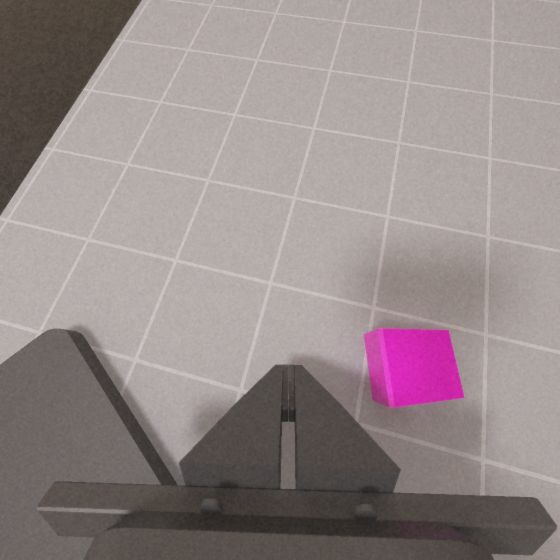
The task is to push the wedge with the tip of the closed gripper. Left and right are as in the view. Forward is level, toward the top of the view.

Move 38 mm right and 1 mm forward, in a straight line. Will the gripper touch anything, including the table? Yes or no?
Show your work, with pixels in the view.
Path of the gripper's tip: (288, 370) to (381, 367)
Height above the table: 13 mm to 13 mm
After 25 mm, a finger hits the wedge at (390, 407).
Answer: Yes

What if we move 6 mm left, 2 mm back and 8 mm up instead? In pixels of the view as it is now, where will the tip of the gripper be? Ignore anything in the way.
(271, 375)

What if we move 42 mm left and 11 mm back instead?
(183, 398)

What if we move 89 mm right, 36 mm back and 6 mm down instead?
(523, 469)

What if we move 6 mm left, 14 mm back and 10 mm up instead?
(272, 411)
